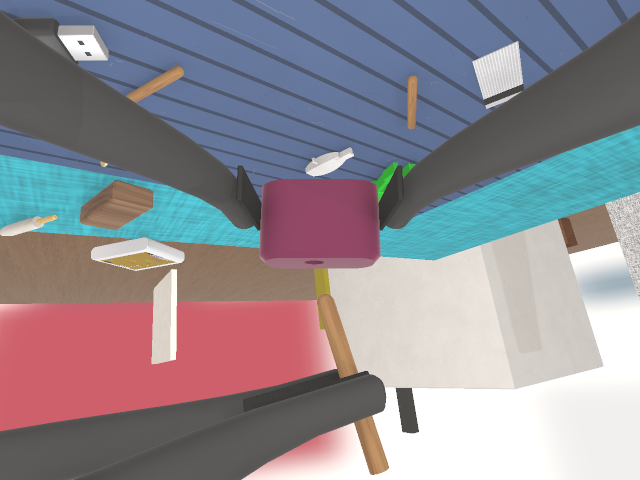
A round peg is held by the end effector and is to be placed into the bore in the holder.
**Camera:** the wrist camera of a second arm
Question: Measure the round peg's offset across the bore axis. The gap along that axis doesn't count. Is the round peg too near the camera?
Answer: Yes

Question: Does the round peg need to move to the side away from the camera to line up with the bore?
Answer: Yes

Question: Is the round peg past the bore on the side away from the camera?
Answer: No

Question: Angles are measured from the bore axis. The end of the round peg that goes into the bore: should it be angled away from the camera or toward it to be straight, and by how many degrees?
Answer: Toward the camera, 6°

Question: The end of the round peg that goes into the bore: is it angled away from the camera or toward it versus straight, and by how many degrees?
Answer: Away from the camera, 6°

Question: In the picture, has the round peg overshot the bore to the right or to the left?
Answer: It has overshot to the right.

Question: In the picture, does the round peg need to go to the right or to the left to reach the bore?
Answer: It needs to go to the left.

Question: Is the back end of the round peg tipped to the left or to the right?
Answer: right

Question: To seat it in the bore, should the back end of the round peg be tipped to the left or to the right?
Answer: left
